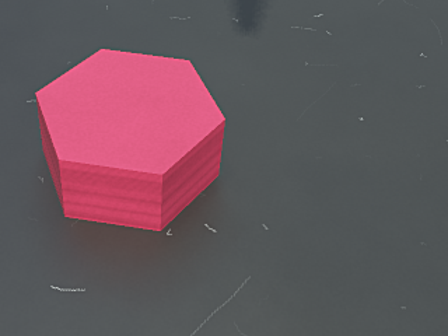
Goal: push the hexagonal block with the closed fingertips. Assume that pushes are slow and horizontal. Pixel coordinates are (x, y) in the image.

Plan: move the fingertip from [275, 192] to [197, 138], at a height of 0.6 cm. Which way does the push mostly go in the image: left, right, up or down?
left

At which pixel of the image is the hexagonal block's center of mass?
[129, 135]

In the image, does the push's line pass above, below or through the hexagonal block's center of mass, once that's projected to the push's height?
Above it

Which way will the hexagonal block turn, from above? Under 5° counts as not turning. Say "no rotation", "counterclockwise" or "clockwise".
counterclockwise
